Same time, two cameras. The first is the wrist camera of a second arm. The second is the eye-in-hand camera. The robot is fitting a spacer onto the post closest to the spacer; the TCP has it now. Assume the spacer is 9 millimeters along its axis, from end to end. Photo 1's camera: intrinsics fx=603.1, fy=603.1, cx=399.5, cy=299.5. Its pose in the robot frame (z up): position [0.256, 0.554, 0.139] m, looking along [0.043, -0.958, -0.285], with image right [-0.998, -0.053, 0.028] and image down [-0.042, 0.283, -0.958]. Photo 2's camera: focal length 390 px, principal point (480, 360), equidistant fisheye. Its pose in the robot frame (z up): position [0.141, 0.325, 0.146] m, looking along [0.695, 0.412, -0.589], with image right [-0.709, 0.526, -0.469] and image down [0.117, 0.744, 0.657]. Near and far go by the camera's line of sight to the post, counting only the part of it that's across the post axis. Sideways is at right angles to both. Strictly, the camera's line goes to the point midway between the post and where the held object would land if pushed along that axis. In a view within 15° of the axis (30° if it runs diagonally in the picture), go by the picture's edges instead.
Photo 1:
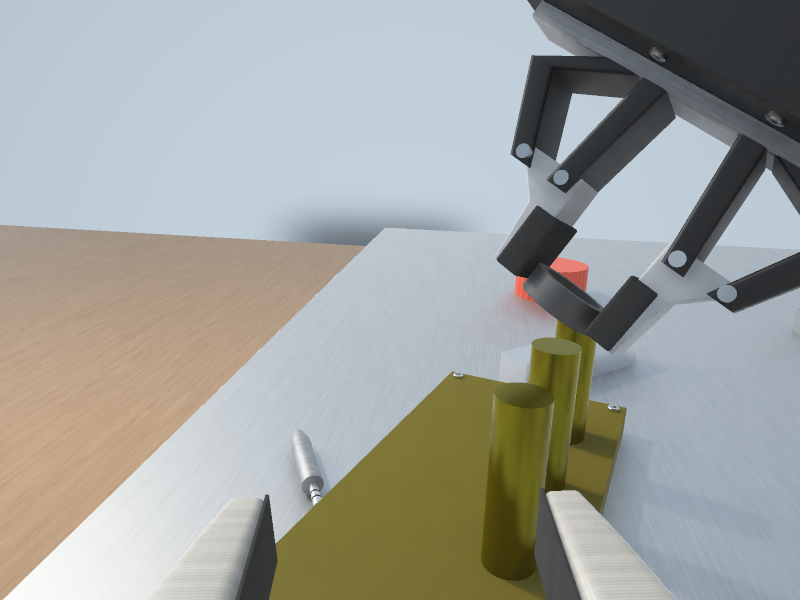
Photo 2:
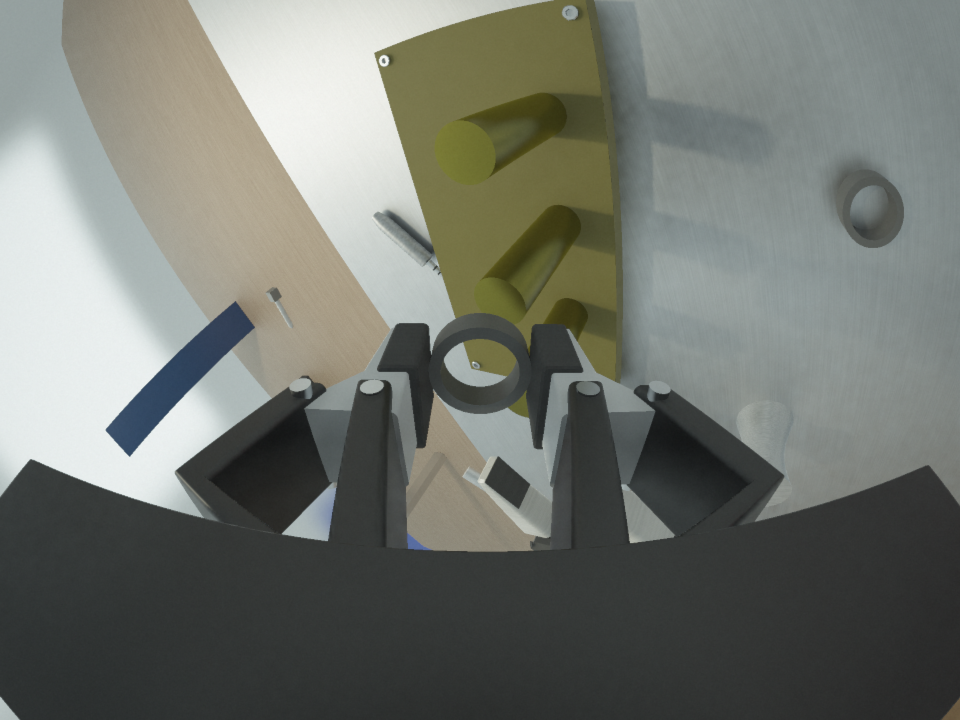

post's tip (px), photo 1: (556, 345)
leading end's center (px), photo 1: (555, 309)
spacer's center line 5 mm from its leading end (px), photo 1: (565, 297)
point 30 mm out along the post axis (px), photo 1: (565, 259)
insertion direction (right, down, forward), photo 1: [-0.03, 0.96, 0.28]
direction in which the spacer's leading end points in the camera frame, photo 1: [-0.55, 0.78, 0.29]
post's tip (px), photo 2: (499, 302)
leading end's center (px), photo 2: (480, 356)
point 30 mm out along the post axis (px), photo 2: (443, 373)
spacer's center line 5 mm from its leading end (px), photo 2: (480, 366)
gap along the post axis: 14.9 mm
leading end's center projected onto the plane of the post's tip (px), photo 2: (503, 323)
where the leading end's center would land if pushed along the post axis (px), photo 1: (551, 353)
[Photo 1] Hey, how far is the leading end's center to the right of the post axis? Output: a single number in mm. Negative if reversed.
-1.4
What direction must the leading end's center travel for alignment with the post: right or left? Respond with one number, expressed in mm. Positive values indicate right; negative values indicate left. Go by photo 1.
1.4
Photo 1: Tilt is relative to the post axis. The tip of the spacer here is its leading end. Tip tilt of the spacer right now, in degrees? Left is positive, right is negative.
+32°
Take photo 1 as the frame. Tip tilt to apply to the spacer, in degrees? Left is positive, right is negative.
-32°
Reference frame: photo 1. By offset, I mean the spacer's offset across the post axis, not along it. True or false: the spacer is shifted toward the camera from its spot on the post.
True
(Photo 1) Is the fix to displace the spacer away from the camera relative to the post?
Yes
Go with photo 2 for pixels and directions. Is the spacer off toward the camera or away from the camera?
away from the camera
